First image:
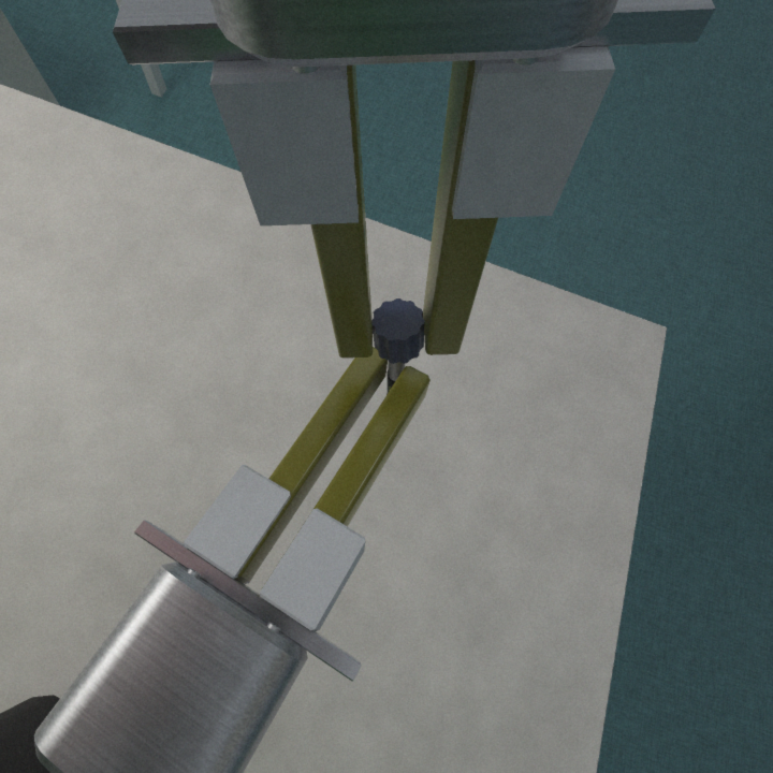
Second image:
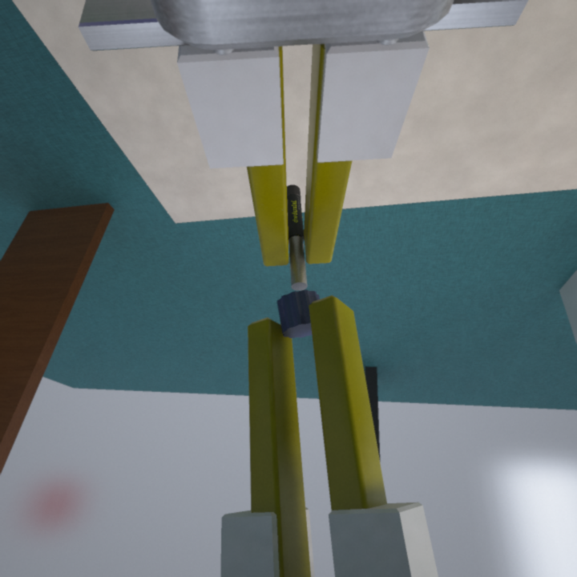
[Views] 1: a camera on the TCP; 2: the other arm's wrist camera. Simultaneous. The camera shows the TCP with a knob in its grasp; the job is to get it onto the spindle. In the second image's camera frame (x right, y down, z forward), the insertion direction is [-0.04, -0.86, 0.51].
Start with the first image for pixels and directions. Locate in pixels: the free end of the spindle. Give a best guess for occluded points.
(397,348)
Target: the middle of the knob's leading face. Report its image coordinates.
(399,343)
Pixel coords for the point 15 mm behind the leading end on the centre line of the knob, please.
(397,321)
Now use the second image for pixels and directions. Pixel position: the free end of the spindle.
(299,286)
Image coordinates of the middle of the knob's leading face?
(297,299)
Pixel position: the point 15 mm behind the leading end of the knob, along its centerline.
(303,328)
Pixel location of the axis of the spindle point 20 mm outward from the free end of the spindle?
(302,322)
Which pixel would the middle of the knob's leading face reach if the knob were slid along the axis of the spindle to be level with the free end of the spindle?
(296,285)
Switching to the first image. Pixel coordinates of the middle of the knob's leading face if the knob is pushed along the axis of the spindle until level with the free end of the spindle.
(398,351)
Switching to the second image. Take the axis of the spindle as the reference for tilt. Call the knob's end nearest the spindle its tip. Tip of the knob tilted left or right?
Left
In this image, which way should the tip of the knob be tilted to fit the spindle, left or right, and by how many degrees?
Right, 7 degrees
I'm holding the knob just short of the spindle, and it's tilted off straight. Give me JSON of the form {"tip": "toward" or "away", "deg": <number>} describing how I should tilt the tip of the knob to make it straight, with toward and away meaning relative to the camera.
{"tip": "away", "deg": 7}
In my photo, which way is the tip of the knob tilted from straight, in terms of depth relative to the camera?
Toward the camera
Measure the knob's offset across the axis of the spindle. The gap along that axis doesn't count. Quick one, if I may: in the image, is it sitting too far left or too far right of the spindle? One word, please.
left
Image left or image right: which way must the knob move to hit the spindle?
Image right
